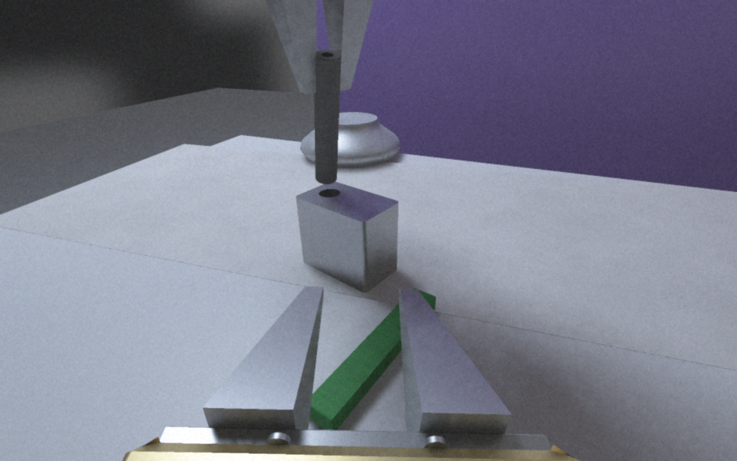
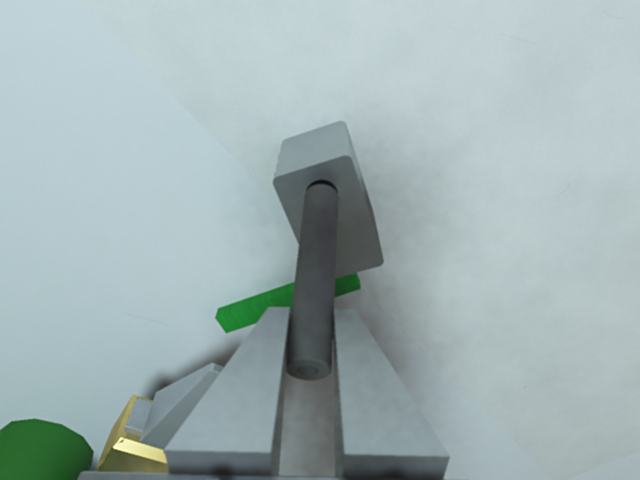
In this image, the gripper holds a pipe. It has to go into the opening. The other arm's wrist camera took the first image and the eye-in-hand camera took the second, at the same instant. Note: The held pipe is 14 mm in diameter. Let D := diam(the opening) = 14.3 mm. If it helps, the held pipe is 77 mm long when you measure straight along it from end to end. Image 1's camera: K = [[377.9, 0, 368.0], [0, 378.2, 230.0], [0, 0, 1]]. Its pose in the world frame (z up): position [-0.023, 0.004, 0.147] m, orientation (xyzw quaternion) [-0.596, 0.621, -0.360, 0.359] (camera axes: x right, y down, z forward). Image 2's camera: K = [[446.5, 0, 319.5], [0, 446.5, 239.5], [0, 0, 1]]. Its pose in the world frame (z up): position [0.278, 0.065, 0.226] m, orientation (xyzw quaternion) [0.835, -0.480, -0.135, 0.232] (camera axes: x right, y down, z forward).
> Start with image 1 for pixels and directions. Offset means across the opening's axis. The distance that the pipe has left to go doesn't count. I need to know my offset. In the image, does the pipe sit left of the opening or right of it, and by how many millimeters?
Left of it, 1.5 mm
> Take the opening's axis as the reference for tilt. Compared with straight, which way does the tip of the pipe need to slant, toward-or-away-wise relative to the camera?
Toward the camera
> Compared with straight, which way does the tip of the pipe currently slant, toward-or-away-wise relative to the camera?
Away from the camera
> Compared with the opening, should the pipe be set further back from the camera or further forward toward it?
Further forward
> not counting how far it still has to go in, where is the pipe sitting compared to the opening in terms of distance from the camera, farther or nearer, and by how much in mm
farther, 3.0 mm
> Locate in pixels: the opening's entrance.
(329, 193)
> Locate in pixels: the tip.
(326, 177)
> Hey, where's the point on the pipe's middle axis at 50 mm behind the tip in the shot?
(326, 104)
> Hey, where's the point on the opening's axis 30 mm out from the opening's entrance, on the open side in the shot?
(326, 148)
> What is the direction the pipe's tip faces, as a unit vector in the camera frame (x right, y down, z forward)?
[-0.09, 0.72, 0.69]
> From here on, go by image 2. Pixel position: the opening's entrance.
(321, 194)
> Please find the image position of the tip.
(321, 197)
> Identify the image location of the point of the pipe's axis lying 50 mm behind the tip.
(313, 296)
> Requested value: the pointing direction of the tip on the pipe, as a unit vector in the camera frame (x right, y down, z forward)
[0.06, -0.73, 0.68]
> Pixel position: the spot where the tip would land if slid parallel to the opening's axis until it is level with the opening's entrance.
(321, 187)
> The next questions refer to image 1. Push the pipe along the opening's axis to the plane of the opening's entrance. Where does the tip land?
(327, 191)
